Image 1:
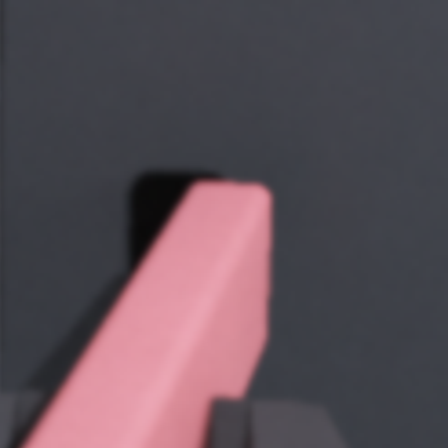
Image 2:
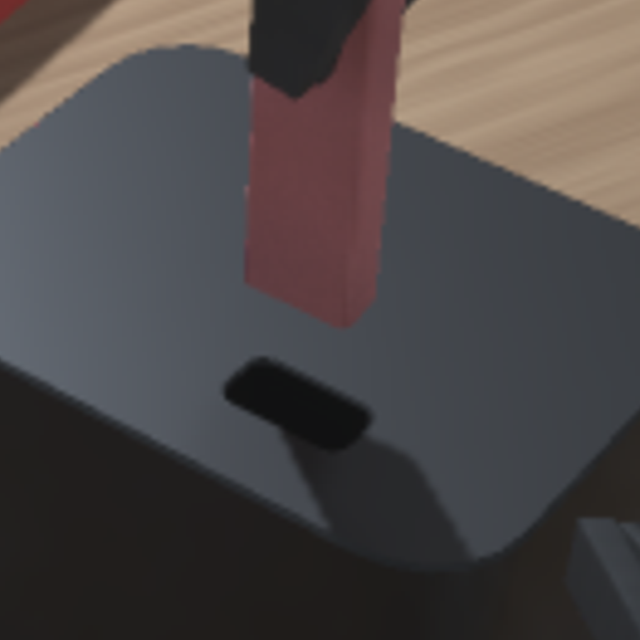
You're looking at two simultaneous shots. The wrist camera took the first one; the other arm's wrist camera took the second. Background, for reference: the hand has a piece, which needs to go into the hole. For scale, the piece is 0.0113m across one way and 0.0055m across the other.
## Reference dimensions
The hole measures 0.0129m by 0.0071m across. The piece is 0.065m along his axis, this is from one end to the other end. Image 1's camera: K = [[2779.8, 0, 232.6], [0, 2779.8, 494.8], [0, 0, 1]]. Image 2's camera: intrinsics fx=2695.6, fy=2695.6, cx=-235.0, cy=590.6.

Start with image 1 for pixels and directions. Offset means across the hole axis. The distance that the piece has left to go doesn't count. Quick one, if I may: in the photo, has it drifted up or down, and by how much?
Up, 2.3 mm

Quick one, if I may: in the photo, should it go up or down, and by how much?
Down, 2.3 mm

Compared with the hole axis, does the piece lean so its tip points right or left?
right
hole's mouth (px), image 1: [177, 264]
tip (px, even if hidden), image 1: [228, 265]
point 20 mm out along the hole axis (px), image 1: [175, 340]
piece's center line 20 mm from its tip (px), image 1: [187, 343]
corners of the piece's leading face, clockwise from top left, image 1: [198, 189], [262, 193], [256, 340], [194, 336]
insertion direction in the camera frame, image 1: [-0.01, -0.32, 0.95]
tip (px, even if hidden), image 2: [308, 293]
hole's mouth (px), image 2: [297, 403]
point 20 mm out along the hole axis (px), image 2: [326, 231]
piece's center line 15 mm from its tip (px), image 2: [317, 170]
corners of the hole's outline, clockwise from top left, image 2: [217, 393], [260, 354], [378, 413], [336, 454]
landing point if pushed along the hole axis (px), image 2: [295, 373]
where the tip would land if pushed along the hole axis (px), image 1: [226, 232]
